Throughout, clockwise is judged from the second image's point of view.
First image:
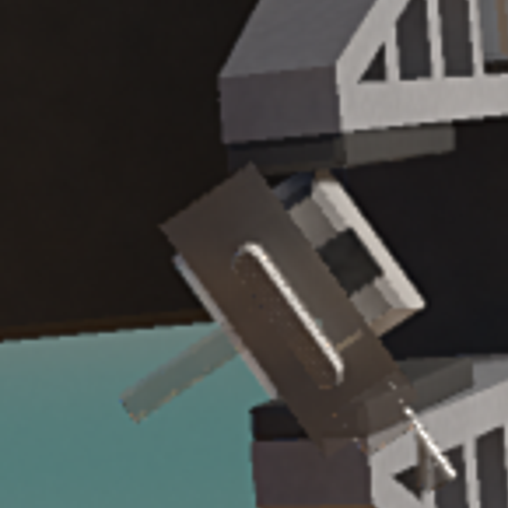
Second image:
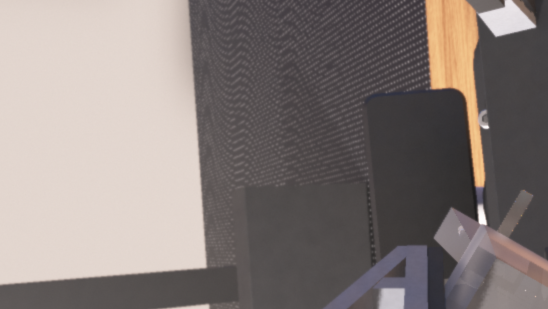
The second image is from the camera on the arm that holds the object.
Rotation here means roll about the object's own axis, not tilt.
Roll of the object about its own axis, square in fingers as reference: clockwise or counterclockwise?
Clockwise

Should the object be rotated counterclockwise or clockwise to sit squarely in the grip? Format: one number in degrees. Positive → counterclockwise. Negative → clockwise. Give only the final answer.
30

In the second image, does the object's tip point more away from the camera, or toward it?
Away
